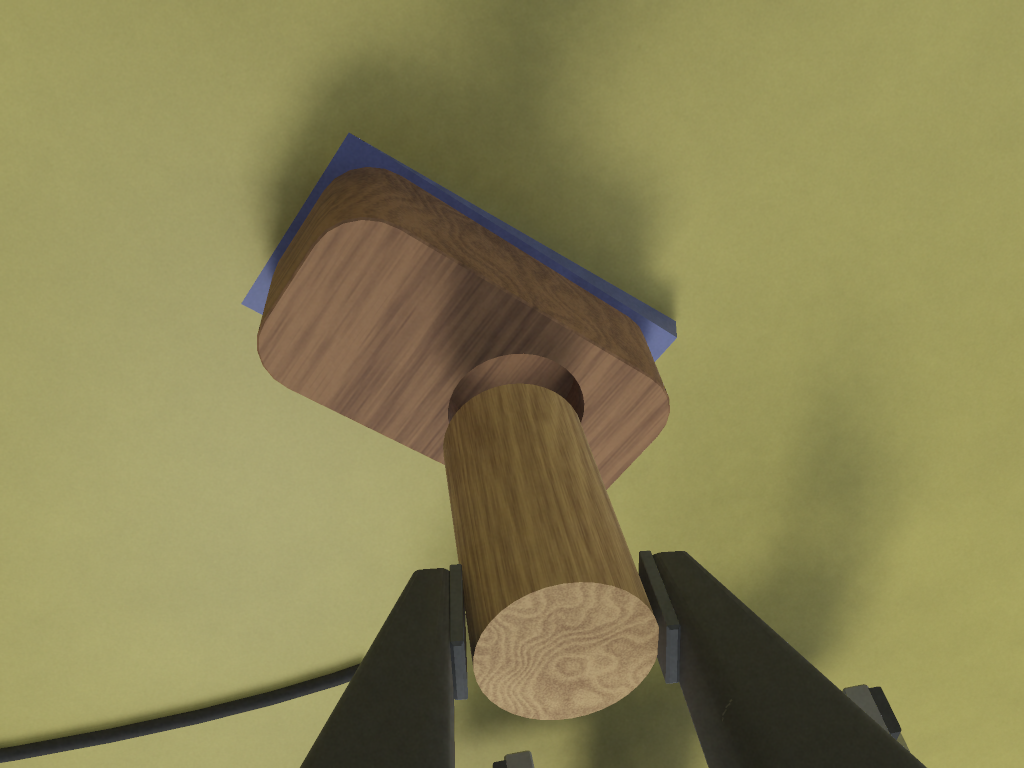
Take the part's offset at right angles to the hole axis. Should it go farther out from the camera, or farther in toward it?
Farther out from the camera, 2.9 mm.
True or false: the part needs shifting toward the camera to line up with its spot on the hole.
False
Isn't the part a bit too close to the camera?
Yes
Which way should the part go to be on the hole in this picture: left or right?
right
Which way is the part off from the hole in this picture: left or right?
left
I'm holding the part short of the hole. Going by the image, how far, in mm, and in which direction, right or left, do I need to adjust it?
1.7 mm, right
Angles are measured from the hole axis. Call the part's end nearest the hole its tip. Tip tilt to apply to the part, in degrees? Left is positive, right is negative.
-3.4°
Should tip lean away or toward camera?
toward
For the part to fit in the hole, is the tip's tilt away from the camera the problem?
Yes
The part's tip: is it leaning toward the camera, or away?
away
